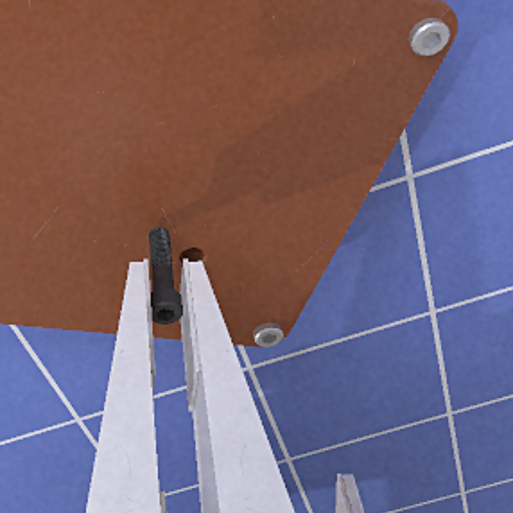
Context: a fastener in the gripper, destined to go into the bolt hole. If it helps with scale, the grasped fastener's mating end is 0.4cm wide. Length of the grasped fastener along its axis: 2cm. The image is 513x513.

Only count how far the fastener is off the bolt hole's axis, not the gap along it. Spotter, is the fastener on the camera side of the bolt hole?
Yes
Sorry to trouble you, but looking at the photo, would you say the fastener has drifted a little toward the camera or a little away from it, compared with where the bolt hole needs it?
toward
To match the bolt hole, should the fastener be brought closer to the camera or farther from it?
Farther
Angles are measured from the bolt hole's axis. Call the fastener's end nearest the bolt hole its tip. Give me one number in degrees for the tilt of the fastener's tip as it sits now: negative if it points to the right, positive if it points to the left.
-5.2°
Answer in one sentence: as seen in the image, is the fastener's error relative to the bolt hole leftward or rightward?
Its error is leftward.
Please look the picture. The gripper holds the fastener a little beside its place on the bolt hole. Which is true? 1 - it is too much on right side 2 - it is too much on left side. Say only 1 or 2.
2
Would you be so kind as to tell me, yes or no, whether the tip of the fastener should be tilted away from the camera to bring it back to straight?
Yes
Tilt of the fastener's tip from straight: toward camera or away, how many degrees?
Toward, 2.8°
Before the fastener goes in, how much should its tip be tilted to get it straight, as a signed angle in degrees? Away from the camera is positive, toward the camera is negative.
+2.8°
